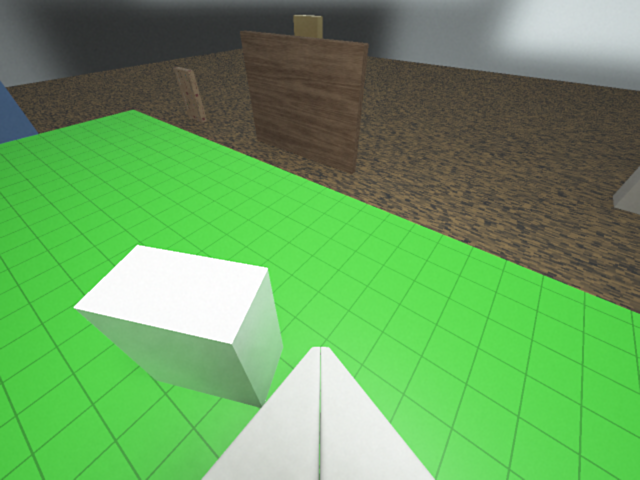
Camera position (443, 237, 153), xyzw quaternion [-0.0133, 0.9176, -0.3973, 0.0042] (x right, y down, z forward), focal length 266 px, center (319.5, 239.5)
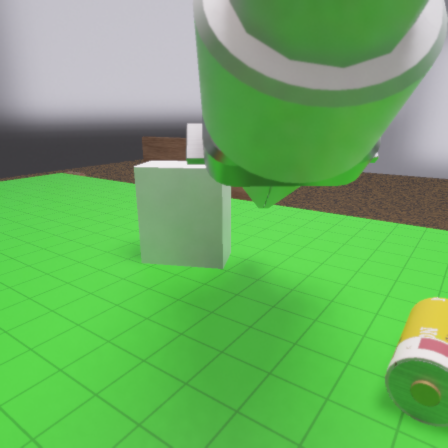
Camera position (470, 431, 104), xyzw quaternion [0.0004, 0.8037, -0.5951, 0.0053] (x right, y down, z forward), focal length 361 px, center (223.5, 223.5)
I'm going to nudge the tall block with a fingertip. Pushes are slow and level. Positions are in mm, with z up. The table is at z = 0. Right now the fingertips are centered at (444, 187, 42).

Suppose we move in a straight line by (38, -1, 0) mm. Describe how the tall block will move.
It slides, and turns clockwise by about 15° (seen from above).

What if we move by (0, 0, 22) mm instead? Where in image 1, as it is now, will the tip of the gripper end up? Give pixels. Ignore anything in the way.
(319, 324)

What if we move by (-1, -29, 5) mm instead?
(324, 287)
